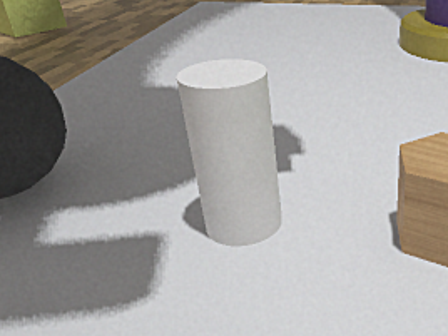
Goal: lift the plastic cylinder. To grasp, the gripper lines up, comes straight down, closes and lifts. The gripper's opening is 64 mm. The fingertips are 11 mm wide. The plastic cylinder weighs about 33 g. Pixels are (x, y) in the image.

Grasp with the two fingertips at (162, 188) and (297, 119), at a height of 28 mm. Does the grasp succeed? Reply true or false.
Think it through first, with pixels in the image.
Way in: clear.
The fingers overlap it by 31 mm from their tips.
Width at the pads: 27 mm
Once gripped, the pads press on it head-on.
Weight: about 33 g
Center of mass: (234, 154), 4 mm horizontally from the middle of where it's gripped
The pads can hold that.
Answer: true
